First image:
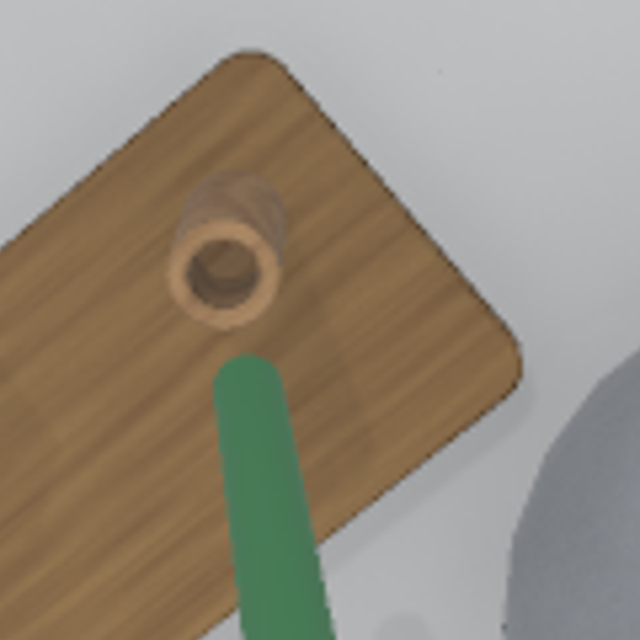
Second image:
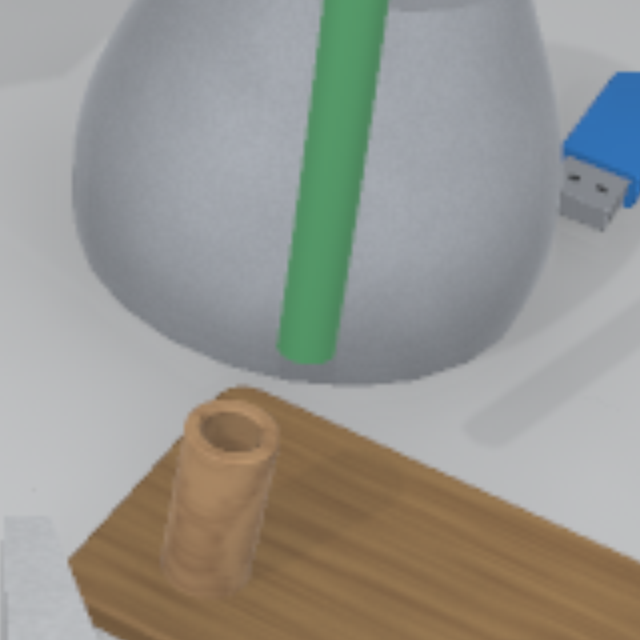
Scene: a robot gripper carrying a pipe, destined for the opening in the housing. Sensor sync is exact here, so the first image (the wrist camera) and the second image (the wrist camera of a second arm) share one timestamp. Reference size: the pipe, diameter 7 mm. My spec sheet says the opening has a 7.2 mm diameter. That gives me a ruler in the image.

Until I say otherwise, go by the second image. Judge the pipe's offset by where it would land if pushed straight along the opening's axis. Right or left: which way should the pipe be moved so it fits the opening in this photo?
left
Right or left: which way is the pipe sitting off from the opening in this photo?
right
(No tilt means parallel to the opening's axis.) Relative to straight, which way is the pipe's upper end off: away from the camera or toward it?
Its upper end is off away from the camera.
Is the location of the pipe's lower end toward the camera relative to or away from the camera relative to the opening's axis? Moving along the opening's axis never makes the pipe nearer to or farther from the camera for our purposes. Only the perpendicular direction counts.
away
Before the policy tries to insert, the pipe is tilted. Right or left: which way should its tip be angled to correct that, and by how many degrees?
Left, 3 degrees
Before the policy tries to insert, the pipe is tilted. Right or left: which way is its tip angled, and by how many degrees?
Right, 3 degrees
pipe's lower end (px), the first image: (247, 388)
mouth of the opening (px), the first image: (222, 276)
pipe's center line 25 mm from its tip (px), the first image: (261, 473)
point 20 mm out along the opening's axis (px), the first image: (210, 333)
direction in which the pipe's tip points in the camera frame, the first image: [-0.09, -0.33, 0.94]
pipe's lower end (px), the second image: (306, 347)
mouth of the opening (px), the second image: (233, 428)
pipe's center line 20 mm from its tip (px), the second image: (328, 200)
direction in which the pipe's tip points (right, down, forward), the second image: [-0.04, 0.86, 0.51]
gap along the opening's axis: 9 mm
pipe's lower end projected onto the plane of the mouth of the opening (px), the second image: (294, 402)
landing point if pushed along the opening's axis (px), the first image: (251, 363)
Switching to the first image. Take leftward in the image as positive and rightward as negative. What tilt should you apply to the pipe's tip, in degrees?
-5°
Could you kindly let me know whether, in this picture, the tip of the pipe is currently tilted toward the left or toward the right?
The tip is tilted toward the left.
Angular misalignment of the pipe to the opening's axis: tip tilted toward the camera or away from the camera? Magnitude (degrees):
1° away
